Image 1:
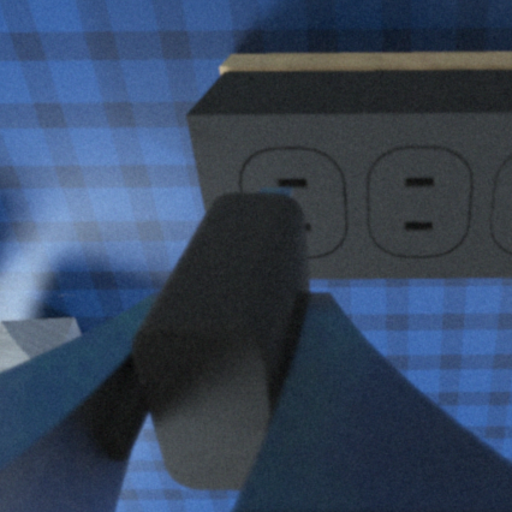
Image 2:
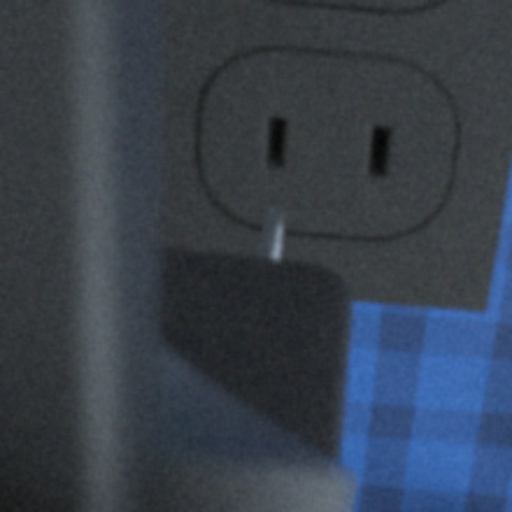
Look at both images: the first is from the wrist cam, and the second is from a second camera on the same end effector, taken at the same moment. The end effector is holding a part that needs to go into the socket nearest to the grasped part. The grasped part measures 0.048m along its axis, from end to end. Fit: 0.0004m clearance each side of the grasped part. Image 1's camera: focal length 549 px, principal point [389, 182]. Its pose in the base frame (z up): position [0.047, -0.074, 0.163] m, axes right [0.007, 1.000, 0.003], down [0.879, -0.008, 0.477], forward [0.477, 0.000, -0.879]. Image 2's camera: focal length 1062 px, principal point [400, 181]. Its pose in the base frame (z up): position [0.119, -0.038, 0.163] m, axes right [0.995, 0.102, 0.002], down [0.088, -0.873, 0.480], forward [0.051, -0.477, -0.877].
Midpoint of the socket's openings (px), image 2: [327, 148]
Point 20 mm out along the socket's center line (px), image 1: [280, 253]
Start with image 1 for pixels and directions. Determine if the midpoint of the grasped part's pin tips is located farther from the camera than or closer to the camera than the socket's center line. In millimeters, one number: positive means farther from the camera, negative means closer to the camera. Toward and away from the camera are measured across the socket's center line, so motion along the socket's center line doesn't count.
-10
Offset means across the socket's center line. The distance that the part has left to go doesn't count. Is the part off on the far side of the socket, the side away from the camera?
No
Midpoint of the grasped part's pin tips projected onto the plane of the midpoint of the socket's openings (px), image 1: [296, 167]
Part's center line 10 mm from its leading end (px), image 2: [195, 280]
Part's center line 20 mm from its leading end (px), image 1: [259, 279]
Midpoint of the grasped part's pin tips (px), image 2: [212, 225]
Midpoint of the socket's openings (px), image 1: [294, 205]
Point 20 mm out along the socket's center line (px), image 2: [316, 233]
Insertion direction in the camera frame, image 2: [0.00, -0.48, 0.88]
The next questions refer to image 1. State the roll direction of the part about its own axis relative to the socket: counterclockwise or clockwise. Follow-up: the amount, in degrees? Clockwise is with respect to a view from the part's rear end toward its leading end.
0.9° clockwise
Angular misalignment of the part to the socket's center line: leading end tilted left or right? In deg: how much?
0.5° right
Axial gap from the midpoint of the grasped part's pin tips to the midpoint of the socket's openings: 22 mm
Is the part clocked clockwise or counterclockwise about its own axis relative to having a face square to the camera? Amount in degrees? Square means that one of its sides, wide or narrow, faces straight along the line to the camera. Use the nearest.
20.5° counterclockwise
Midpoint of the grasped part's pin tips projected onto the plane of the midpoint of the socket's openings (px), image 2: [240, 130]
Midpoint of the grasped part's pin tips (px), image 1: [280, 217]
